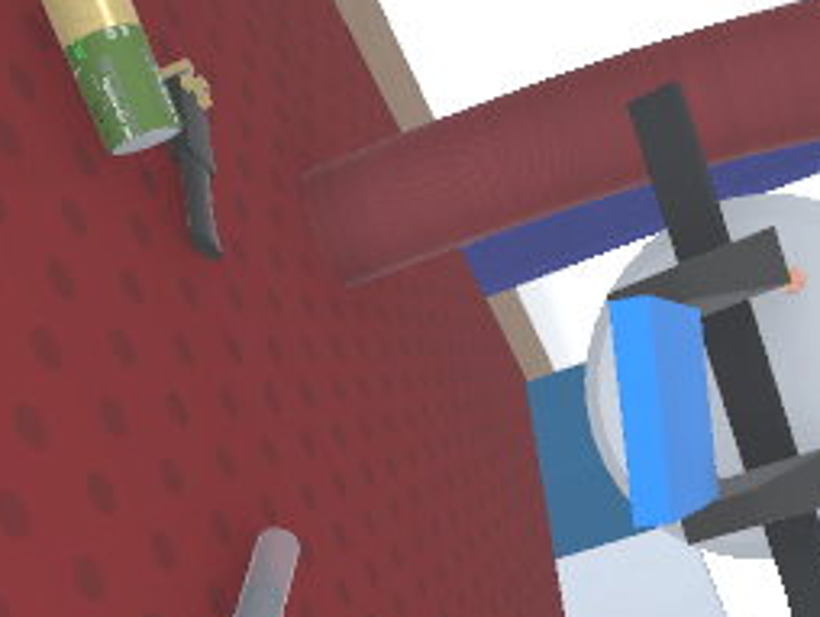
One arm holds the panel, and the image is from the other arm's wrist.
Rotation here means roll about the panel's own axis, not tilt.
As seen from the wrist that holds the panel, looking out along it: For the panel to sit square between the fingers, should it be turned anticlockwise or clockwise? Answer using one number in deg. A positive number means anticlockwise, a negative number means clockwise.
-12
